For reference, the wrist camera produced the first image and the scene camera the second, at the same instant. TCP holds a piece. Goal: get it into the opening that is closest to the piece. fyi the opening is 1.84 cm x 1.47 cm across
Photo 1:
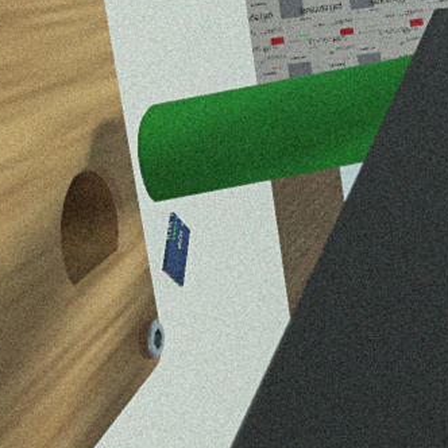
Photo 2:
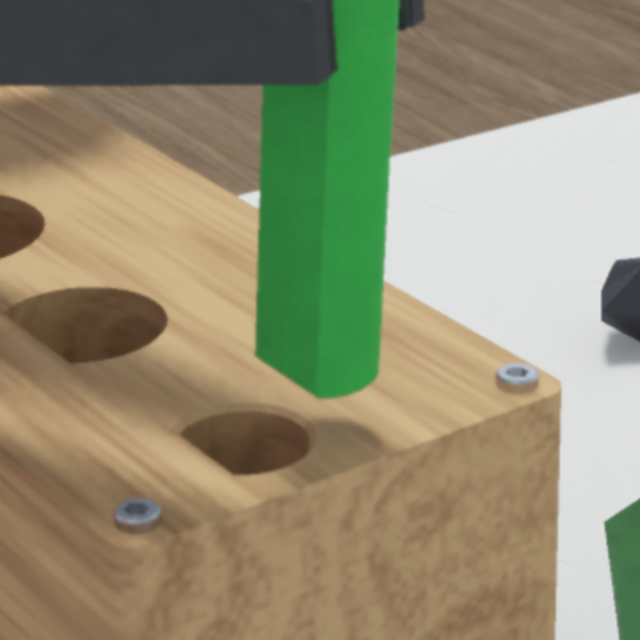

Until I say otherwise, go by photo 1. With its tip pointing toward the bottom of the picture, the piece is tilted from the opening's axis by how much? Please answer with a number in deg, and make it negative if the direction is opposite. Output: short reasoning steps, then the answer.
Tip at (159, 158)
30 mm back along its center line: (348, 122)
If it were straight, that would be at (349, 134)
The difference has a component of 11.5 px toward the top of the picture
At about 6.45 px/mm, that's 11.5 / 6.45 = 1.8 mm
Its back end leans asin(1.8 / 30) = 3° that way, so its tip points toward the bottom of the picture
=> 3

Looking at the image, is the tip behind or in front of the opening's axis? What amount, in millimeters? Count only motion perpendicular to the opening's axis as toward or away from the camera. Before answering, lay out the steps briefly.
Photo 1: tip at (159, 158), opening at (95, 231)
Photo 2: tip at (314, 372), opening at (241, 438)
Let g be the gap along the axis, d the offset away from photo 1's camera, and s the offset downward in photo 1
s ≈ -9.6 mm
In photo 1 it looks 9.4 mm out along the axis: 0.9 g + 0.45 d + 0.02 s = 9.4
In photo 2 it looks 8.3 mm out along the axis: 0.87 g - 0.46 d - 0.15 s = 8.3
Solving: g = 9.3 mm, d = 2.7 mm
=> 2.7 mm behind

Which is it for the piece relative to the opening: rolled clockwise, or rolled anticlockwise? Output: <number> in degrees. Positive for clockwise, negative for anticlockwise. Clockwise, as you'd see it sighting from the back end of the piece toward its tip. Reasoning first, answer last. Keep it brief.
Across its tip, its midline runs from (150, 122) to (168, 195)
Matched to the opening, that would run from (151, 121) to (168, 195)
So it's rolled about 1° anticlockwise
=> -1

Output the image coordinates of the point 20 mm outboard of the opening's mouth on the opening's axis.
(226, 214)

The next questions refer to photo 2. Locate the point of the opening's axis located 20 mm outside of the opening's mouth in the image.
(236, 303)

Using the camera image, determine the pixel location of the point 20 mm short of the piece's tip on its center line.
(320, 233)

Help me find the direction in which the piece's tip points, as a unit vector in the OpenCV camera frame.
[-0.03, 0.92, 0.40]

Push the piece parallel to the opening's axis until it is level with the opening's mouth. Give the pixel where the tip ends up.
(316, 433)

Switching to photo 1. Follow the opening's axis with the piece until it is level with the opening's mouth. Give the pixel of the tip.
(101, 166)

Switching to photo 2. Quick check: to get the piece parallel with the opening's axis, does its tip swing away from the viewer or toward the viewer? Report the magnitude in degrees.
1° away
